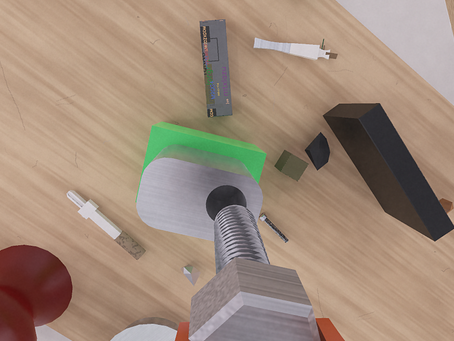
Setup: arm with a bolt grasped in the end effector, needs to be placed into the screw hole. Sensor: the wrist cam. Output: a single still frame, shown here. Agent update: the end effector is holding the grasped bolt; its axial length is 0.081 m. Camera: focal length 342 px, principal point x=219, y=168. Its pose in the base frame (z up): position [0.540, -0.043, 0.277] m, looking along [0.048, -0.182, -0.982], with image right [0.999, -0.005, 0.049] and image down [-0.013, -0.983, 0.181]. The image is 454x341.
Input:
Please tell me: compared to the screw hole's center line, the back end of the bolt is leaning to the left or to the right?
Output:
left
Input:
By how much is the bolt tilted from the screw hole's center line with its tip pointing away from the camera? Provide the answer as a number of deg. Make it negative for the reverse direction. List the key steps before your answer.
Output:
If it were straight, the bolt would be seen about 20° from end-on
It's seen about 24° from end-on
Its back end leans 24 - 20 = 4° further from the camera, so its tip points nearer to the camera
So: -4
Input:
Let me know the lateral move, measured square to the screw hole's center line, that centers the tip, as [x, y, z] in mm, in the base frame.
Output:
[-3.1, 5.7, 0.0]
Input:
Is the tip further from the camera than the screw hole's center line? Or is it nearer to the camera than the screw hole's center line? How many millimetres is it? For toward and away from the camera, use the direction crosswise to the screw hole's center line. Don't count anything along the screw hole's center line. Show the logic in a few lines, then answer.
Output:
Tip at x=234, y=223, screw hole at x=226, y=205
Gap along the axis ≈ 11.5 mm
Pushed straight in, it lands at x=232, y=215
Its miss has a component of 11.9 px further from the camera
Scale that way ≈ 1.9 px/mm
Offset = 11.9 / 1.9 = 6.3 mm
So: 6.3 mm further
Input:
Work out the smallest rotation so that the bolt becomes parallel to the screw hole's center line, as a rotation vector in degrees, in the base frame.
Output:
[-4, 1, 0]
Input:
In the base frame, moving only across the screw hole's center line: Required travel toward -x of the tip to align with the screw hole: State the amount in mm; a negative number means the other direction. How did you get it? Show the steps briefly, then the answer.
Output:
Move to the right ≈ -1.7 mm, along [0.97, 0.24, 0.00]
Move further from the camera ≈ -6.3 mm, along [0.24, -0.97, 0.00]
x: -1.7 × 0.97 + -6.3 × 0.24 = -3.2 mm
So: 3.2
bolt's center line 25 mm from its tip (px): x=239, y=248
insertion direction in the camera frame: [-0.05, -0.18, 0.98]
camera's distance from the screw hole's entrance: 17.3 cm
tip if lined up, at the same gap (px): x=227, y=212
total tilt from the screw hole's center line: 4 degrees
